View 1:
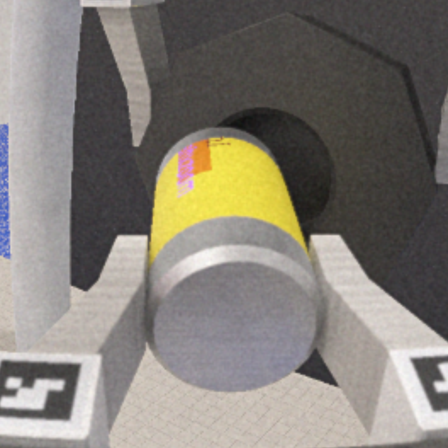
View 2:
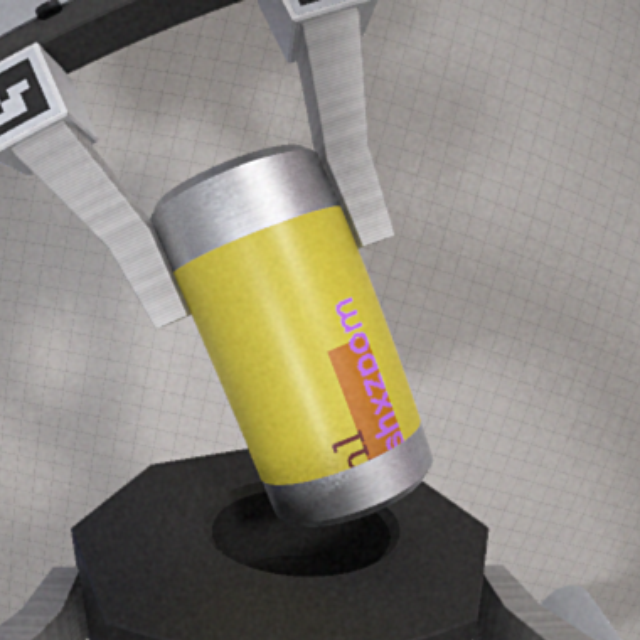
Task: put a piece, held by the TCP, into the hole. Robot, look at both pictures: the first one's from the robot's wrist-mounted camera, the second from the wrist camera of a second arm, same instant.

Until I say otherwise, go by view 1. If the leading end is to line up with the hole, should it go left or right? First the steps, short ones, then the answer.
Leading end at (218, 183), hole at (264, 180)
Gap along the axis ≈ 6.5 mm
Pushed straight in, it lands at (226, 178)
Its miss has a component of 37.4 px left
Scale that way ≈ 3.46 px/mm
Offset = 37.4 / 3.46 = 10.8 mm
=> Right
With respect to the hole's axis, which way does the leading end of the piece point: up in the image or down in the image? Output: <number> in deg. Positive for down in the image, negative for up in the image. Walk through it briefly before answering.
Leading end at (218, 183)
50 mm back along its center line: (230, 283)
If it were straight, that would be at (135, 236)
The difference has a component of 42.3 px down in the image
At about 4.66 px/mm, that's 42.3 / 4.66 = 9.1 mm
Its tail end leans asin(9.1 / 50) = 10° that way, so its leading end points up in the image
=> -10
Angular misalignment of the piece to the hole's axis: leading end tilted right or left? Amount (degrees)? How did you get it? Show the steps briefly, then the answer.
Leading end at (218, 183)
50 mm back along its center line: (230, 283)
If it were straight, that would be at (135, 236)
The difference has a component of 86.7 px right
At about 4.61 px/mm, that's 86.7 / 4.61 = 18.8 mm
Its tail end leans asin(18.8 / 50) = 22° that way, so its leading end points left
=> 22° left
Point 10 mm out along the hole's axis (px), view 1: (253, 188)
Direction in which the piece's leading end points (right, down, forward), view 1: [-0.01, -0.39, 0.92]
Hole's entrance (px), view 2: (301, 521)
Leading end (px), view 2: (356, 490)
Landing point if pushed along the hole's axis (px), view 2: (353, 519)
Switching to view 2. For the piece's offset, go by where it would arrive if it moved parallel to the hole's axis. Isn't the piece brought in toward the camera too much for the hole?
No
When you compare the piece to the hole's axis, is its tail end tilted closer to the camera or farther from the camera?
Farther
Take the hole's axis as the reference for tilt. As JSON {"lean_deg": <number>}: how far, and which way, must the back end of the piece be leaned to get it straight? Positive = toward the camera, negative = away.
{"lean_deg": 7}
